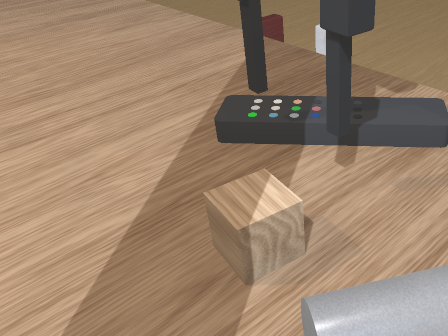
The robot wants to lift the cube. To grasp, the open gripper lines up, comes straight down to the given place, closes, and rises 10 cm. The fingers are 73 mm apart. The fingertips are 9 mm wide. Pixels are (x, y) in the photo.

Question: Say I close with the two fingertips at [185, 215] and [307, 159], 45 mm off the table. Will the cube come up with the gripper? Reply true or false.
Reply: false
